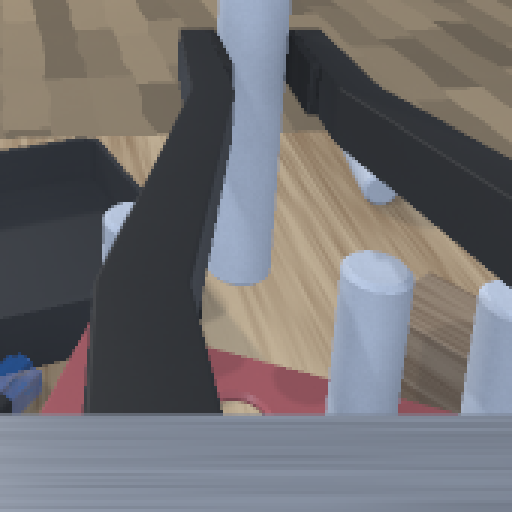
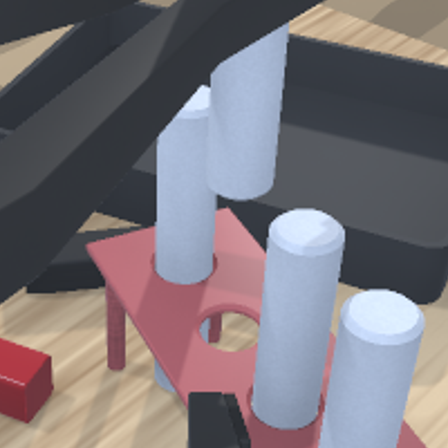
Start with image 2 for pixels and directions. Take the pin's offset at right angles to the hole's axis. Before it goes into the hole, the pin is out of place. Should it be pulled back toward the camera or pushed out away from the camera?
Pulled back
